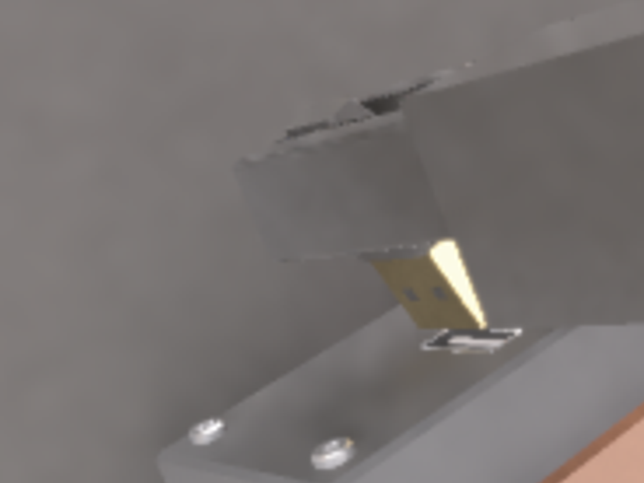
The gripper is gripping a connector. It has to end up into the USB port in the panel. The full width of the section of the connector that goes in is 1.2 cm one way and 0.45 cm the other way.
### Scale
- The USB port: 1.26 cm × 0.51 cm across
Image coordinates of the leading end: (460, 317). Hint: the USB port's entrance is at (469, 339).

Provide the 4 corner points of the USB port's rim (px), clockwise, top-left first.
(421, 346), (450, 328), (519, 330), (489, 350)

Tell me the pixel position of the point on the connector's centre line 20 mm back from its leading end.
(368, 186)

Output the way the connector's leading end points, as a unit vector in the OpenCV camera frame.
[0.55, 0.72, 0.42]

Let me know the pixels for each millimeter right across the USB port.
8.3

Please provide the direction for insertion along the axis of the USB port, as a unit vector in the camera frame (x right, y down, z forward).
[0.35, 0.89, 0.31]

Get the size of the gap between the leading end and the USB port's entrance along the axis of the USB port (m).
0.0029

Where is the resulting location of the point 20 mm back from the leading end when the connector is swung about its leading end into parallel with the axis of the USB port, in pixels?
(404, 160)

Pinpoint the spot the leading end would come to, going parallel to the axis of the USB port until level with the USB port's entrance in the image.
(468, 339)

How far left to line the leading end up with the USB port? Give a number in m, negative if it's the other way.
-0.0001

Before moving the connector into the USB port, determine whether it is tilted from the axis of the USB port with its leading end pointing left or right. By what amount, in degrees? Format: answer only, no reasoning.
14° right

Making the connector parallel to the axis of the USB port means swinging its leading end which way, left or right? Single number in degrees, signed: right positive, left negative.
-14

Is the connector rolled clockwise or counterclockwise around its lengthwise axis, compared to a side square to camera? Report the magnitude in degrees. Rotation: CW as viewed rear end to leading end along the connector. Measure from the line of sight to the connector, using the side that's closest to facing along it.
33° counterclockwise

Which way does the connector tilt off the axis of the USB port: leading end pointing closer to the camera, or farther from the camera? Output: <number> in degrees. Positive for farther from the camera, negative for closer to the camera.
9

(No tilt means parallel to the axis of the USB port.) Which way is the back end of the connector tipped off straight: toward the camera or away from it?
The back end is tipped toward the camera.

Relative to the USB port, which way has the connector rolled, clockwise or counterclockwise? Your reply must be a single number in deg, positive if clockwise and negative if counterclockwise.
-1

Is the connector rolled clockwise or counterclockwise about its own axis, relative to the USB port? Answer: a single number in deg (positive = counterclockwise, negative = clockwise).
1
